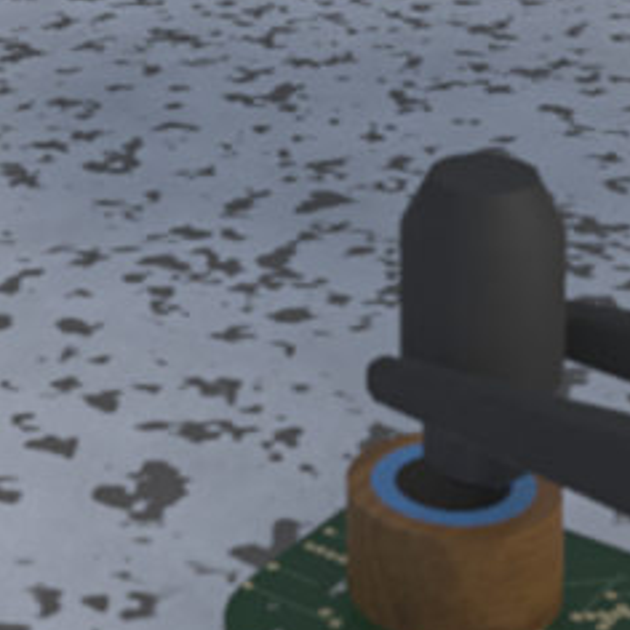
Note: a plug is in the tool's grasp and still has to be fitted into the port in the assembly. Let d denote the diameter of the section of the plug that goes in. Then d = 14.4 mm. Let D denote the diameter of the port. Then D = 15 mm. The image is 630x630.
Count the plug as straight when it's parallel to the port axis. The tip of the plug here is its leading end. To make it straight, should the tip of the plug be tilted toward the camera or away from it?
The tip should be tilted 2° toward the camera.
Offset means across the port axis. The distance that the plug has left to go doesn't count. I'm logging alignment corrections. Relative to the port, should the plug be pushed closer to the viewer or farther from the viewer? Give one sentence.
It should be pushed farther from the viewer.
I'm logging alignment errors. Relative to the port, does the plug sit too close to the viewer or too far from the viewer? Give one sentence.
It sits too close to the viewer.
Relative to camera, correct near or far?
Far
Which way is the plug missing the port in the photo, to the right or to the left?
It's missing it to the right.
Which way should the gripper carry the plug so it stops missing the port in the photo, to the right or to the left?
It should carry it to the left.
